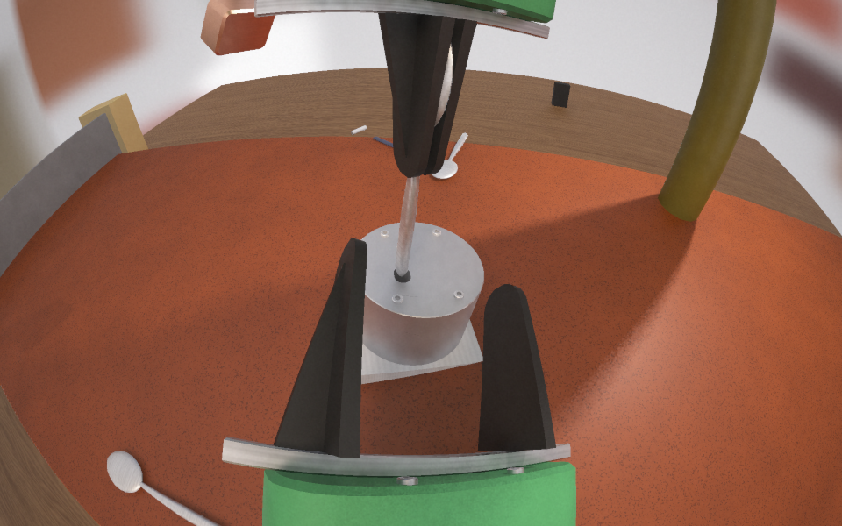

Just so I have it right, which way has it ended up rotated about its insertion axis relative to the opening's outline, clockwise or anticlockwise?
Anticlockwise

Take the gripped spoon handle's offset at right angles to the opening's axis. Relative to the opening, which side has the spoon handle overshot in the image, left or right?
Left

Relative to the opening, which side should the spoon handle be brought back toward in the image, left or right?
Right

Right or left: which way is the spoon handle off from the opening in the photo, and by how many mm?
Left, 1 mm
